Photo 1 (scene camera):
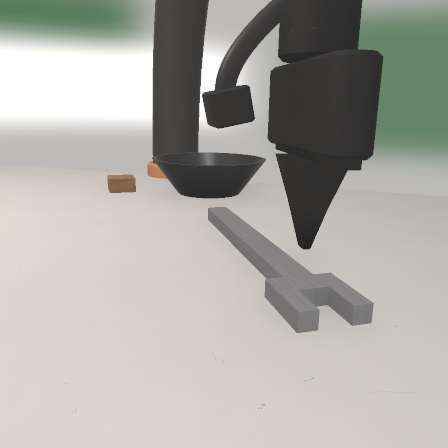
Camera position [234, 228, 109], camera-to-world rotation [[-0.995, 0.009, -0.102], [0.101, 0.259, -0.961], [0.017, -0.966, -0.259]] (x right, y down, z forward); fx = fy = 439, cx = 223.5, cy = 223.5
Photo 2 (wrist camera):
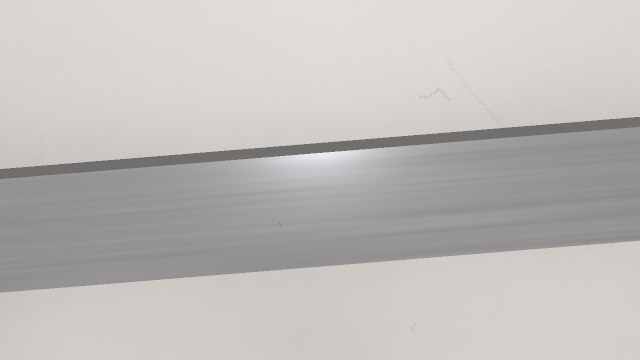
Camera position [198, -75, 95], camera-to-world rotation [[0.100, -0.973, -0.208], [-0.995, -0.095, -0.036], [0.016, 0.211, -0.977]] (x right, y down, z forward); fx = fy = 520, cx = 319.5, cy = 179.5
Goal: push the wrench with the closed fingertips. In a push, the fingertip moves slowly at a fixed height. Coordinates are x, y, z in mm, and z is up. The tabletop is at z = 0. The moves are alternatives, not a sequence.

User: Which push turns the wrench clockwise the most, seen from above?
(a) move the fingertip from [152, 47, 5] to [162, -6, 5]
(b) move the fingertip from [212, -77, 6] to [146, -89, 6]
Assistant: (b)

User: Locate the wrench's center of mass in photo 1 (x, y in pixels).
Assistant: [261, 252]

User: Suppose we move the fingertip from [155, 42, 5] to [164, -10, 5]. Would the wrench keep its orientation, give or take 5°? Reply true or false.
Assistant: true

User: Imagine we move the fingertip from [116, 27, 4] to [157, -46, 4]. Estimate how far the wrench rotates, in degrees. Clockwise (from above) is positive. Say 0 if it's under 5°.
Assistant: 0

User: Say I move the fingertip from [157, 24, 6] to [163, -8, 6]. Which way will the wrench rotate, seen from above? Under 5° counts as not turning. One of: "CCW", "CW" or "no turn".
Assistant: no turn

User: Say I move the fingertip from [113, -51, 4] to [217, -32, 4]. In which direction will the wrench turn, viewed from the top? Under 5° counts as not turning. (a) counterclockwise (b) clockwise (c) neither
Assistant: b

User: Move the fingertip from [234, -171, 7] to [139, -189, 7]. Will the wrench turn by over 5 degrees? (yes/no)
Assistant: yes

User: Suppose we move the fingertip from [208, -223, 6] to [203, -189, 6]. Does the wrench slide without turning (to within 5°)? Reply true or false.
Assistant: true
